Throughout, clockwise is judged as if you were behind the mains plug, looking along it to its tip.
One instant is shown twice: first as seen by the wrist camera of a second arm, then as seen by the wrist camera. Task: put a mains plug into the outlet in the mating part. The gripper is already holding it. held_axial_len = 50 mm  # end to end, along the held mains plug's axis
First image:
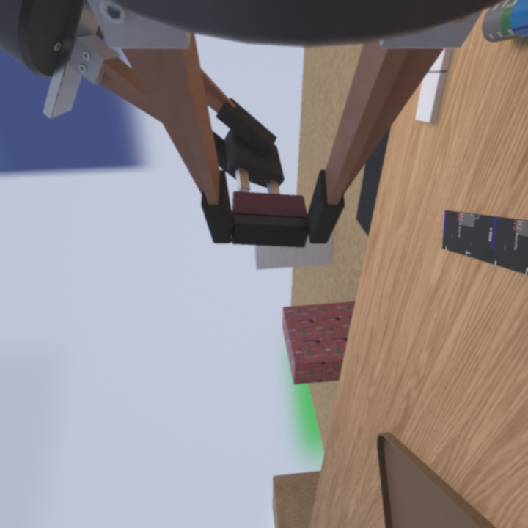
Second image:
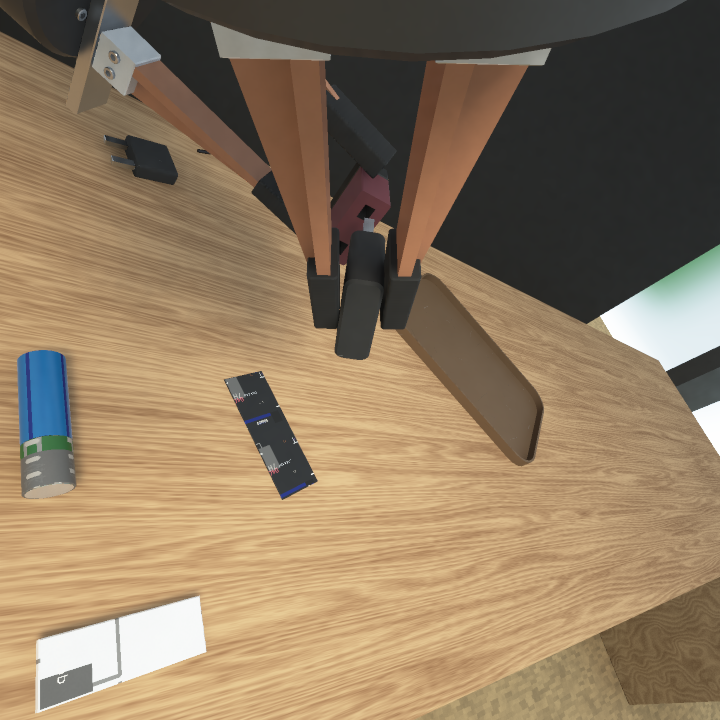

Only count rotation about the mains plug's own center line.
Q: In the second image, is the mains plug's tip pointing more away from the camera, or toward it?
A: Away
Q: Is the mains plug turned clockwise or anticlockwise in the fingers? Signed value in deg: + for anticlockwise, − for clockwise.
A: -7
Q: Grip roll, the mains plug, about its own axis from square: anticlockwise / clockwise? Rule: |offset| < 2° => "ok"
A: Clockwise
